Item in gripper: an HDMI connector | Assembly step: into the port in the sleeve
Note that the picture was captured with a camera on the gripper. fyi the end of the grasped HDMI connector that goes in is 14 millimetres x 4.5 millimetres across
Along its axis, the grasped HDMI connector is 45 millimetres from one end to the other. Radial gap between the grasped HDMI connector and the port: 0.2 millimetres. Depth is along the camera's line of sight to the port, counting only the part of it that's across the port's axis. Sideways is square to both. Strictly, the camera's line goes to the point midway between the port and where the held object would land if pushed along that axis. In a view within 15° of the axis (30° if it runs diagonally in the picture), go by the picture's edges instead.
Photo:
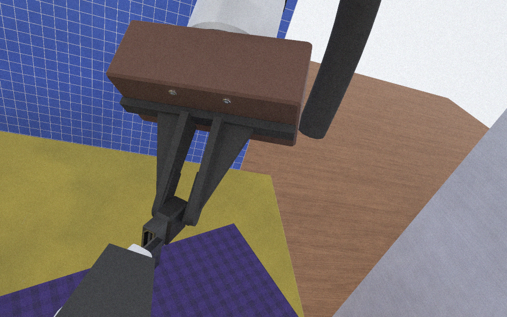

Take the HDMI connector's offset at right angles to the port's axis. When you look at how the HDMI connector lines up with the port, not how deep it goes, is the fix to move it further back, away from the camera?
Yes
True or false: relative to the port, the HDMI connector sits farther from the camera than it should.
False
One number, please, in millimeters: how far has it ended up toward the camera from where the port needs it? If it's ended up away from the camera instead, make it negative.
+37.0 mm
